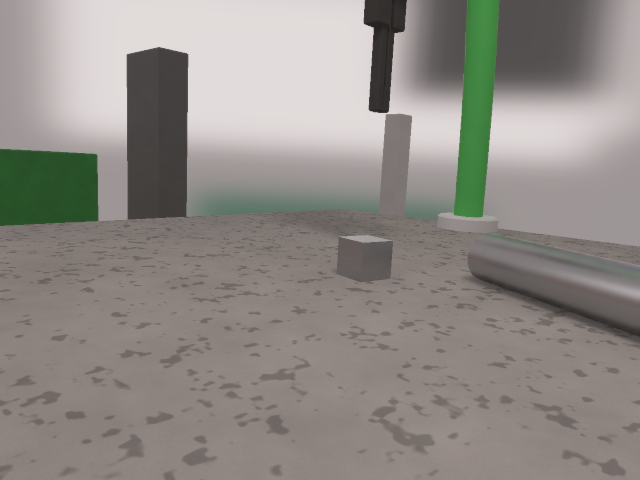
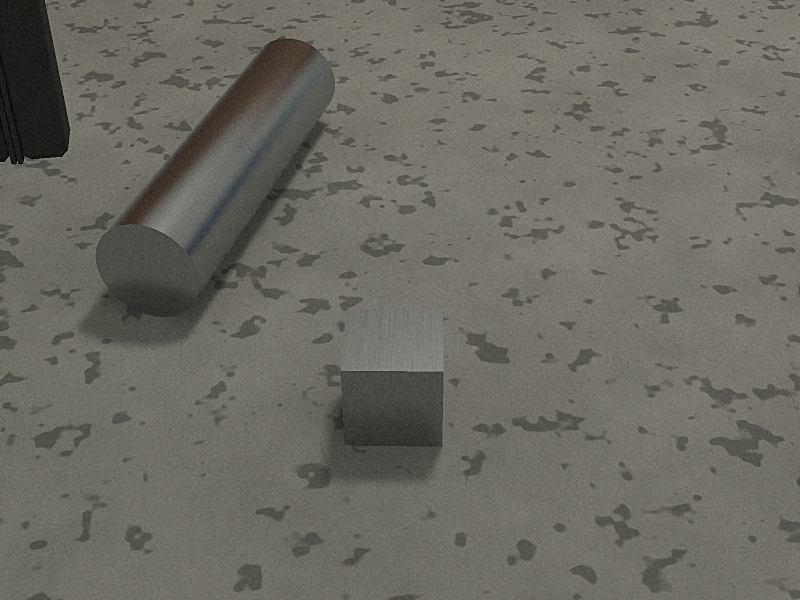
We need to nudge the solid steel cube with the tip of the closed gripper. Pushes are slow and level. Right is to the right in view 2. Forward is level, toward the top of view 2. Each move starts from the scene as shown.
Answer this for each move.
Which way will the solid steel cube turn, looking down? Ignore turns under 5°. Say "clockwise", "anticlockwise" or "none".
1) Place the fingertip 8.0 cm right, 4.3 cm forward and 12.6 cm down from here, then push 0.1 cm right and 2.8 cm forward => anticlockwise
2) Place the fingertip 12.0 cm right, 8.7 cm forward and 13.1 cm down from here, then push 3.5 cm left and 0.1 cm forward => anticlockwise
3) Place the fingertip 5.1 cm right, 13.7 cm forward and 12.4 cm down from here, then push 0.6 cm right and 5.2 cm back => anticlockwise
